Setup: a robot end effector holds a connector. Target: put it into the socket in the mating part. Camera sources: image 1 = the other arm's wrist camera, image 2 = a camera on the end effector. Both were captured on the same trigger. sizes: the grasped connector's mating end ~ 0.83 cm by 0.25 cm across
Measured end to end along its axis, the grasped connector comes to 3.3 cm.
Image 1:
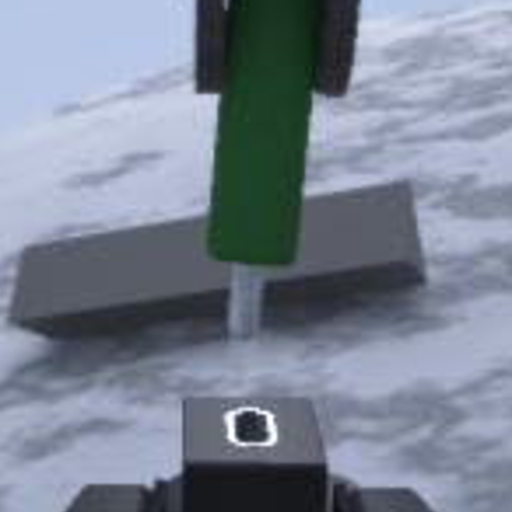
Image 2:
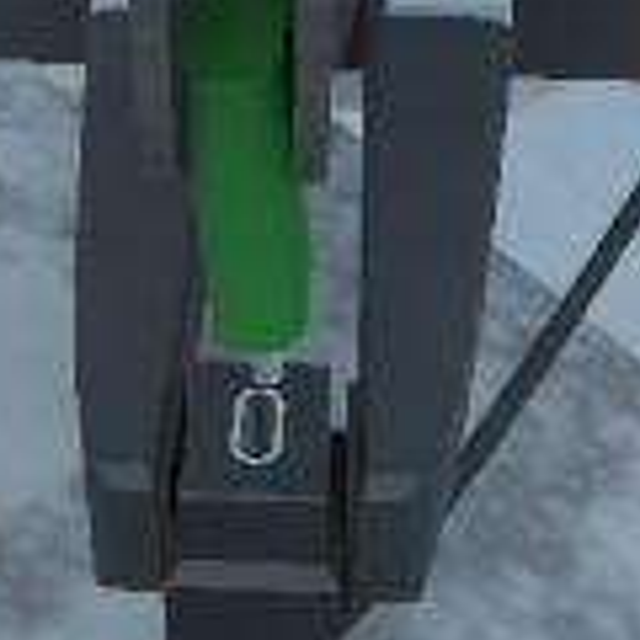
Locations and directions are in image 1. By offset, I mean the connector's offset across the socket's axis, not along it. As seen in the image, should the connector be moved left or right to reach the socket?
Right

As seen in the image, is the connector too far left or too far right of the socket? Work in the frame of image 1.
Too far left

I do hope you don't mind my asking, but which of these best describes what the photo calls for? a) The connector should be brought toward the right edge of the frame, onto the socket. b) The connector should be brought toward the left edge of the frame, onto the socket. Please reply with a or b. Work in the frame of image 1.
a

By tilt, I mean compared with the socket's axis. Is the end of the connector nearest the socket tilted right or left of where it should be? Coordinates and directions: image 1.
left

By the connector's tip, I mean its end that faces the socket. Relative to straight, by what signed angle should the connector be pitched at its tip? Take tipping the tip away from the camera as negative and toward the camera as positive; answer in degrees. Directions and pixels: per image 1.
-7.4°

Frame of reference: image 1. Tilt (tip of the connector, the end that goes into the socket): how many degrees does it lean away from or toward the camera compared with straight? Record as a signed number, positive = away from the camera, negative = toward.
-7.4°
